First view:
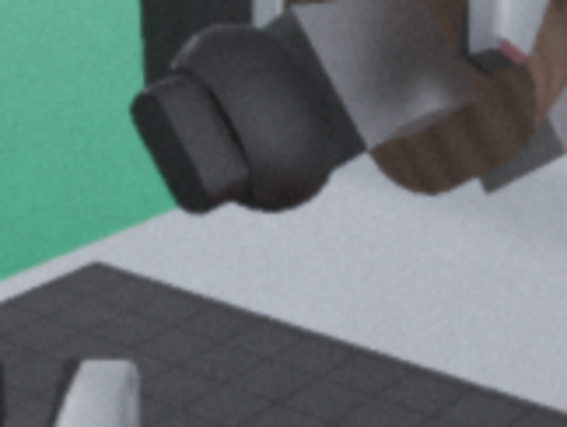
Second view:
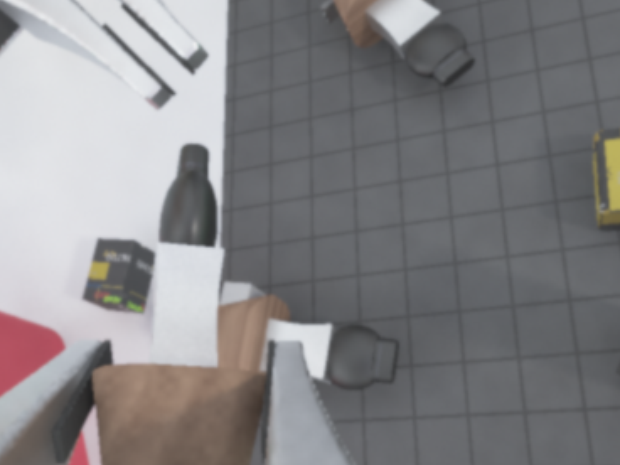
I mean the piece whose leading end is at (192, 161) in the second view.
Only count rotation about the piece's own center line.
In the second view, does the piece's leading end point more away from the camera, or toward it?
away
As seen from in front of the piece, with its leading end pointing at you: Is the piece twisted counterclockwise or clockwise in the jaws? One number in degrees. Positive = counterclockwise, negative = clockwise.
+14
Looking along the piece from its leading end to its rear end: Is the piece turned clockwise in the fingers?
no
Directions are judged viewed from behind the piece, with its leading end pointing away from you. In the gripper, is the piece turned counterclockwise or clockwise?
clockwise
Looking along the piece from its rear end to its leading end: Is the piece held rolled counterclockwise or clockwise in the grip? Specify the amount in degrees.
14° clockwise
